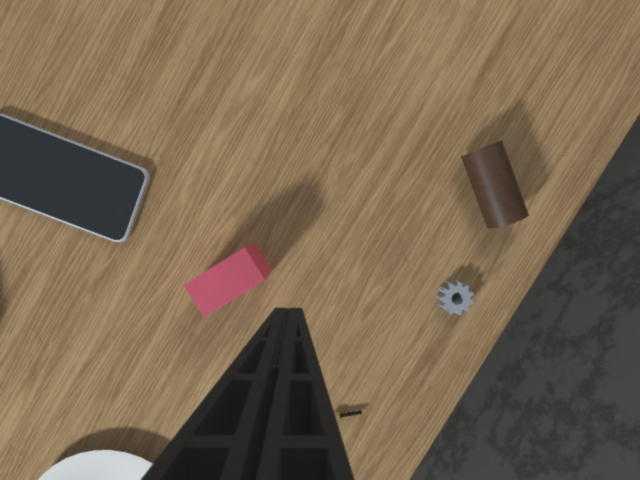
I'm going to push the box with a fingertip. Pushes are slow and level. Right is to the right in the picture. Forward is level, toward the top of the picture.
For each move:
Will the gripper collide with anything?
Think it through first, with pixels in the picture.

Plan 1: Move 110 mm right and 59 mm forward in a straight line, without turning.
Path of the gripper's tip: (288, 328) to (585, 170)
Height above the table: 221 mm to 221 mm
Nothing is in the way.
Answer: No.
